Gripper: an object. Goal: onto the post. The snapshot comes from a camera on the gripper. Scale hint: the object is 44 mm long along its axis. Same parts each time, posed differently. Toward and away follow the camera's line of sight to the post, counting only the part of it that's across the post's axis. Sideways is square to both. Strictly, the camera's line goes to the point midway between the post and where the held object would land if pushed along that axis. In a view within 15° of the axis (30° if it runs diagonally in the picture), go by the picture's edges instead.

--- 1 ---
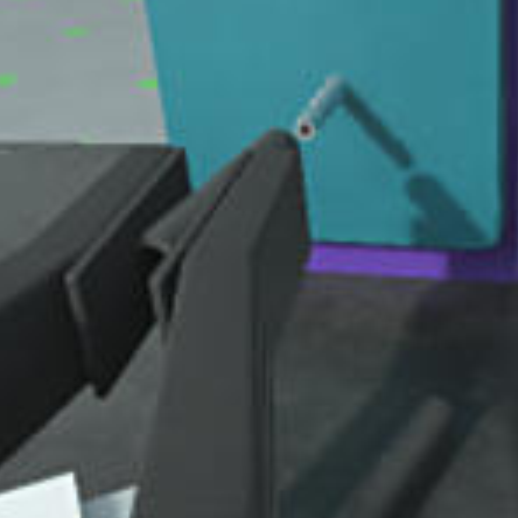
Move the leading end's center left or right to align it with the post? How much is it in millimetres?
Right, 1.8 mm
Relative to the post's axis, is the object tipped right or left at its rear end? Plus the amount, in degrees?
Left, 4°
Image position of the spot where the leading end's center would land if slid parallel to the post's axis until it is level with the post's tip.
[295, 129]

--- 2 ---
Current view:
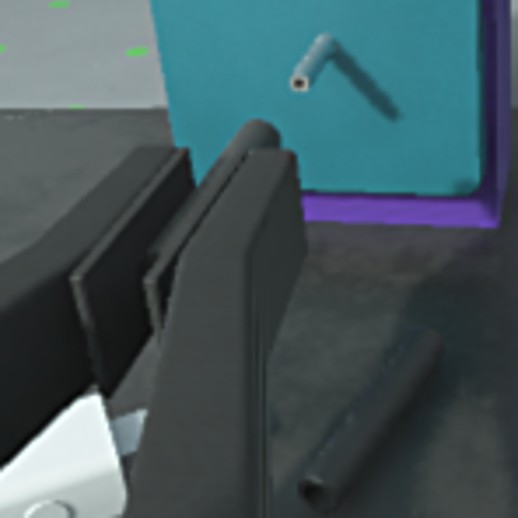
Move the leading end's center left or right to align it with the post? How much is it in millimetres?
0.0 mm
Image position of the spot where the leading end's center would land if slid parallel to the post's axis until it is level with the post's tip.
[299, 83]

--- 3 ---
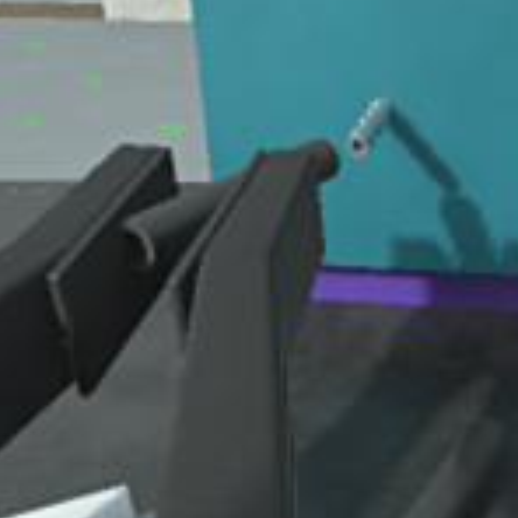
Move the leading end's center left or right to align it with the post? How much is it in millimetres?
Right, 3.8 mm
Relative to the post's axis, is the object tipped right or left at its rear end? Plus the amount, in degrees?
Left, 20°
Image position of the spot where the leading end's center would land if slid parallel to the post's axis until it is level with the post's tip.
[336, 141]

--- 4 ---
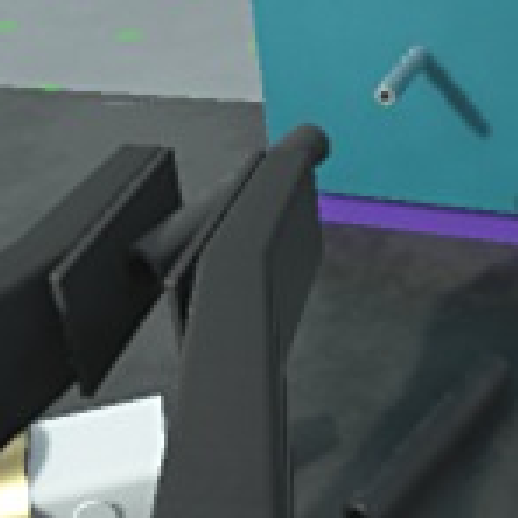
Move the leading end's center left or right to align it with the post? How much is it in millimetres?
Right, 4.2 mm
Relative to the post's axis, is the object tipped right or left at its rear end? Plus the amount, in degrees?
Left, 6°
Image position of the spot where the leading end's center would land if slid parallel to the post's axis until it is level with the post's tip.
[364, 86]

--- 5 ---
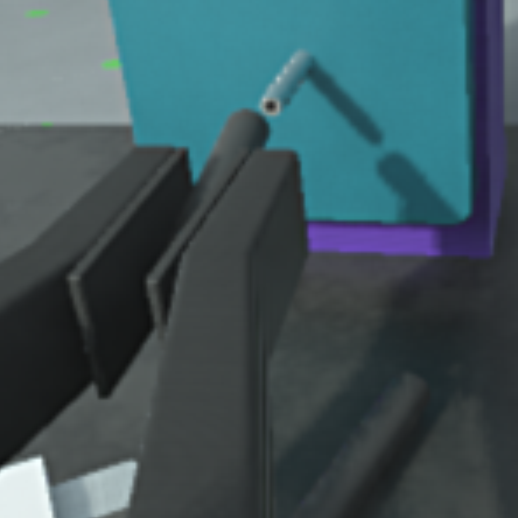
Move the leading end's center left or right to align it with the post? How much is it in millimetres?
Right, 1.7 mm
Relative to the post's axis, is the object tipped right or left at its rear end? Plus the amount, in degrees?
Right, 3°
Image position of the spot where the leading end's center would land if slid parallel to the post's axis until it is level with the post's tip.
[262, 109]

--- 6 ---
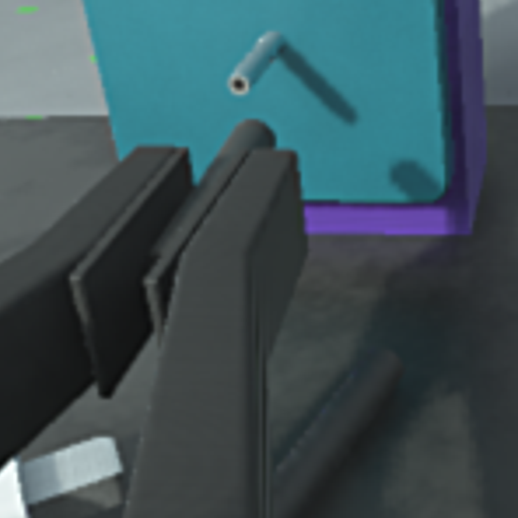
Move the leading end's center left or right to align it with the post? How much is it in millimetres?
Left, 5.2 mm
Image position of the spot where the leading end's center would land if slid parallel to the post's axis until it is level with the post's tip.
[270, 116]

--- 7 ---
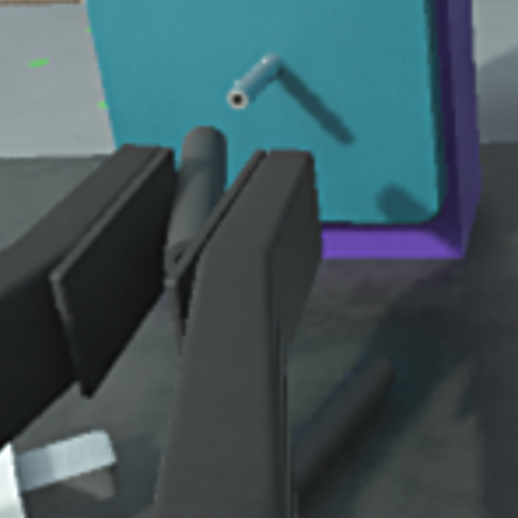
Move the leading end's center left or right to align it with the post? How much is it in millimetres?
Right, 0.9 mm
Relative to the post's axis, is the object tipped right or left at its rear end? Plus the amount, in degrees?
Right, 18°
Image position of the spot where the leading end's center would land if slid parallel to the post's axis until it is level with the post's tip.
[234, 115]
